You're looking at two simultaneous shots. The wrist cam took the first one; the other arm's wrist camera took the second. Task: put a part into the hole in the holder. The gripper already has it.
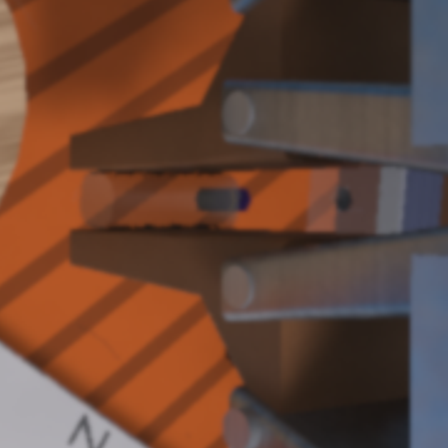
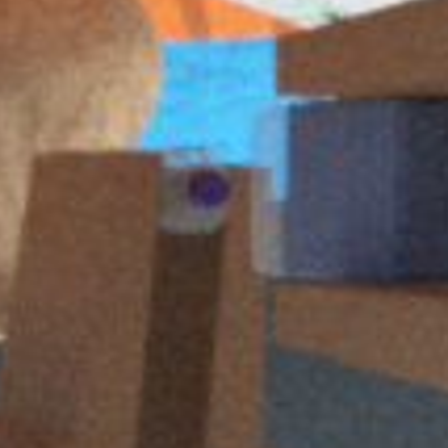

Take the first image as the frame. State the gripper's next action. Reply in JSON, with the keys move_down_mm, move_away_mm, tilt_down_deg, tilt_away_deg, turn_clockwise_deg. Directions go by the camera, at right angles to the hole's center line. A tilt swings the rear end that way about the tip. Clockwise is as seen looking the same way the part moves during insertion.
{"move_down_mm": 0.0, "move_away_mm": 0.0, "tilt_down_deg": 0, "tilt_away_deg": 0, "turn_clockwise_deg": 0}
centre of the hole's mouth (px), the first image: [342, 199]
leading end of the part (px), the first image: [243, 199]
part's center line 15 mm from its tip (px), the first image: [162, 199]
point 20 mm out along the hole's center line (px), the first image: [246, 199]
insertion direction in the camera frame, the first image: [0.86, -0.01, 0.51]
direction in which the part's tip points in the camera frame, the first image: [0.86, -0.01, 0.51]
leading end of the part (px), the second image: [216, 189]
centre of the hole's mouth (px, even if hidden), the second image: [320, 189]
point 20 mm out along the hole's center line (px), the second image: [219, 189]
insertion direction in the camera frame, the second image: [0.50, 0.00, -0.86]
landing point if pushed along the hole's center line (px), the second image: [319, 189]
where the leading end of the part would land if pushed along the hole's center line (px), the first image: [342, 199]
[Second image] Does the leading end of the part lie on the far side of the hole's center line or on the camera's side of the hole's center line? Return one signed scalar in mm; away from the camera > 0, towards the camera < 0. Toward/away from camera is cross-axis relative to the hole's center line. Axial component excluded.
0
